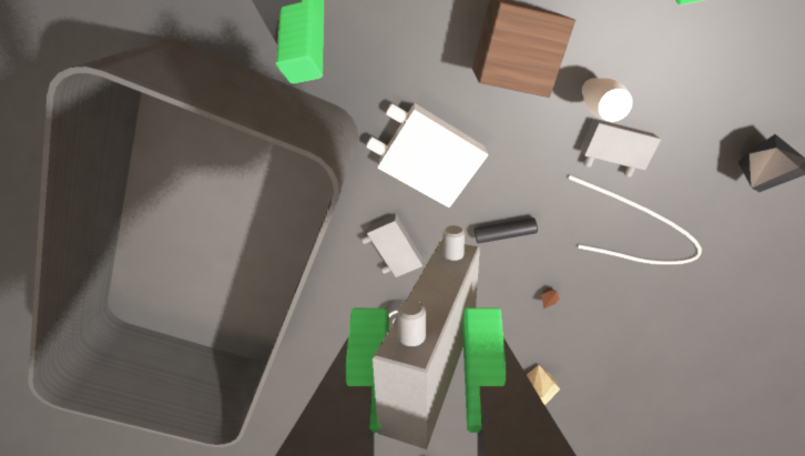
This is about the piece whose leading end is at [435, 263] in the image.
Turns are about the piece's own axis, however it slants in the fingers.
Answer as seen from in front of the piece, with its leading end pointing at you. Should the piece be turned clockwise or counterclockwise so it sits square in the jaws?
counterclockwise

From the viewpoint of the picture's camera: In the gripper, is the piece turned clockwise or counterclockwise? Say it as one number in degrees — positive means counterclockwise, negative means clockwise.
-19
